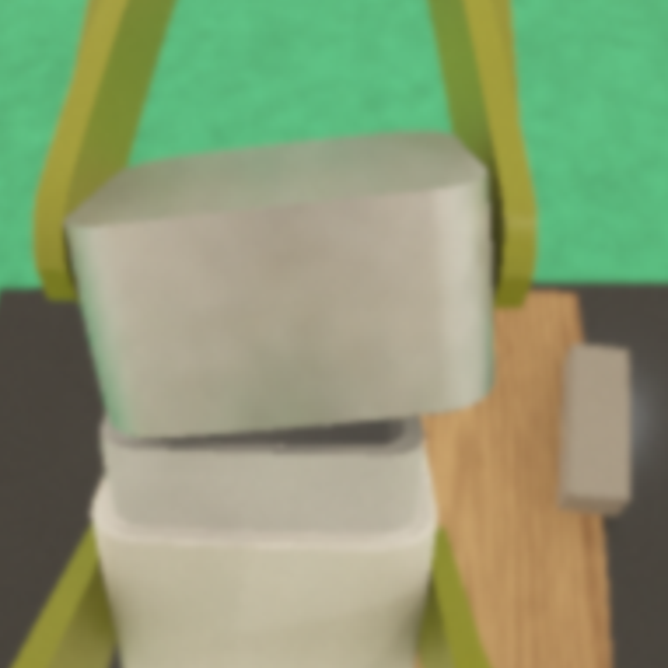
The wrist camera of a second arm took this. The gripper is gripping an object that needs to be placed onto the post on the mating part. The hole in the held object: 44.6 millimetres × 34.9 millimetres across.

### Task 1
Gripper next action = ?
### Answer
Tilt the object's back end 7° to the right and 4° nearer to the camera, pivoting on its leading end. Move the object 5 mm to the left and 2 mm further from the camera. Then guide it straight on.

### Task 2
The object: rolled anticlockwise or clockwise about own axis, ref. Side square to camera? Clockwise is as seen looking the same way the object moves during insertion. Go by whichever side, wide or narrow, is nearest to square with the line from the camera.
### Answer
Clockwise

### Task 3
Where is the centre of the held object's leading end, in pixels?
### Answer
(301, 357)

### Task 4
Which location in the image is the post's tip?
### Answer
(266, 386)

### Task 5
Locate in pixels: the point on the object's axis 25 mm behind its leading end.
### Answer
(278, 179)

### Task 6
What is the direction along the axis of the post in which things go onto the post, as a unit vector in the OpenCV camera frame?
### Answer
[-0.02, 0.91, 0.42]

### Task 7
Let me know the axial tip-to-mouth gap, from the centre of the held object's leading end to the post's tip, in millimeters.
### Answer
6 mm

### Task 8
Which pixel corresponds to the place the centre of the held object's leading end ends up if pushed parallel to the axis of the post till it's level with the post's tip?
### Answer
(301, 393)
